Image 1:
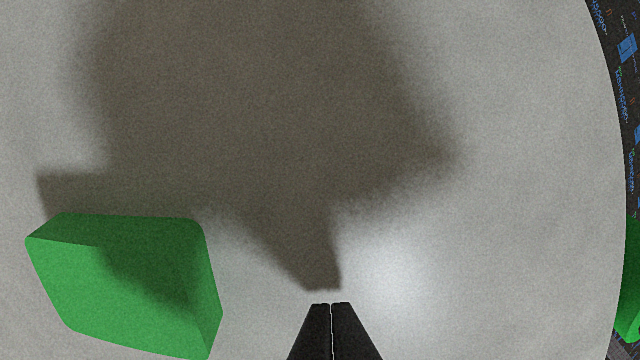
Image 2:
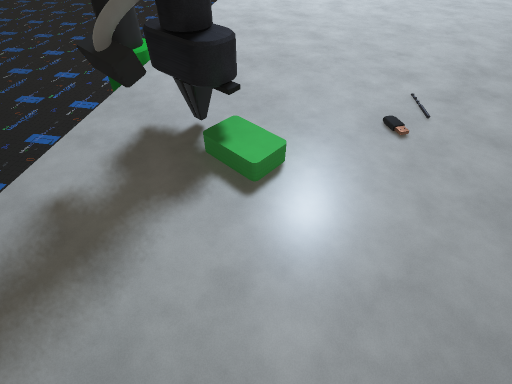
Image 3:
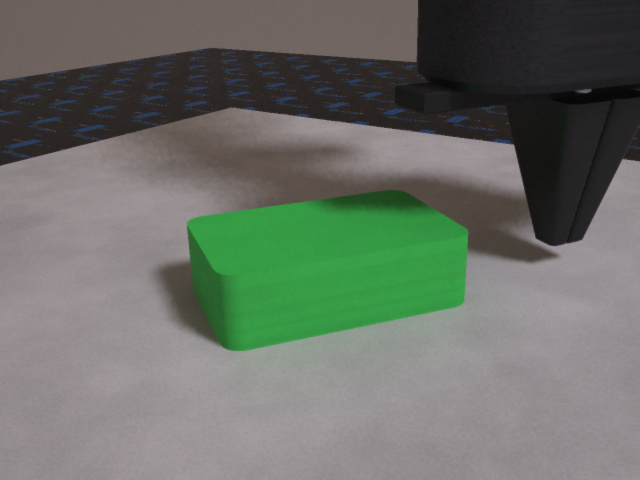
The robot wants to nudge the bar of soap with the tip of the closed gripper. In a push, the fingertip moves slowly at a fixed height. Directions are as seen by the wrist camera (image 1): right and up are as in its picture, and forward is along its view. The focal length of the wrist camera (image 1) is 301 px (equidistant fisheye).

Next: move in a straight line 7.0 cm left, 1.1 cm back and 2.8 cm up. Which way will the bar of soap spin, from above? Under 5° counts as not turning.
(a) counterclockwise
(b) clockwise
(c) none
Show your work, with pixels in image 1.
The push goes from [330, 310] to [138, 235].
In image 1, it goes mostly left.
The center of mass is at [118, 284]. Projected to the push's height, it's at [122, 279].
The push's line passes above the center of mass.
Pushing left, above the center of mass, turns it counterclockwise.
Answer: a

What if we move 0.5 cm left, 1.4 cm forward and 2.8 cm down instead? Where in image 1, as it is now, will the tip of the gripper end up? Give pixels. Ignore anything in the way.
[316, 351]

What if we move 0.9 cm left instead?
[307, 310]

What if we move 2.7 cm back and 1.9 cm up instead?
[334, 289]

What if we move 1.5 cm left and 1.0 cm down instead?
[291, 332]
